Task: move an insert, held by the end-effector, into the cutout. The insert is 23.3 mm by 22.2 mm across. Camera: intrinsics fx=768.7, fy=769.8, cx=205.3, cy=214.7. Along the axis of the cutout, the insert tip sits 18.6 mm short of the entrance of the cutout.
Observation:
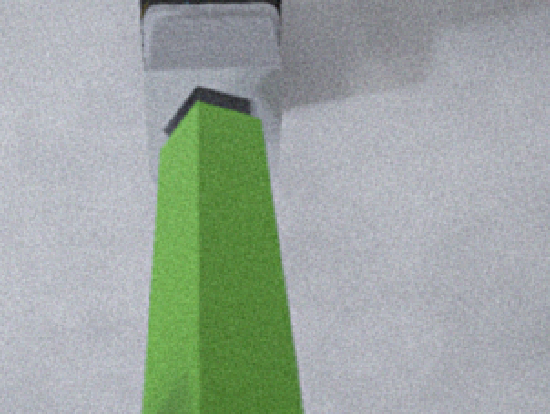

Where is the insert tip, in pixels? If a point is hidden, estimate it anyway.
(215, 148)
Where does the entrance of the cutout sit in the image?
(214, 129)
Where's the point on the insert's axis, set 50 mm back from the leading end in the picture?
(222, 301)
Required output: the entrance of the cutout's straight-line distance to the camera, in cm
18.9 cm
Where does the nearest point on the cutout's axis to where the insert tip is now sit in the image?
(215, 170)
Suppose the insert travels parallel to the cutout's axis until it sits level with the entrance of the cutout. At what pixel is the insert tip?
(214, 108)
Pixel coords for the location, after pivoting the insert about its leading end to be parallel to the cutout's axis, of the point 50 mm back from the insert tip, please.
(222, 301)
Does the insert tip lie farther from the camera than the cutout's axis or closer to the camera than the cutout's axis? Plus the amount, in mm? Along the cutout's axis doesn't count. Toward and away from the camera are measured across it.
Closer, 5.8 mm
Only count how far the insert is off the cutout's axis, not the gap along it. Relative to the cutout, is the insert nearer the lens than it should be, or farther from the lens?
Nearer
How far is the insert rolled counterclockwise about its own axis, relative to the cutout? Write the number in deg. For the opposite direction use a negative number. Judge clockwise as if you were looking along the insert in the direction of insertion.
0.0
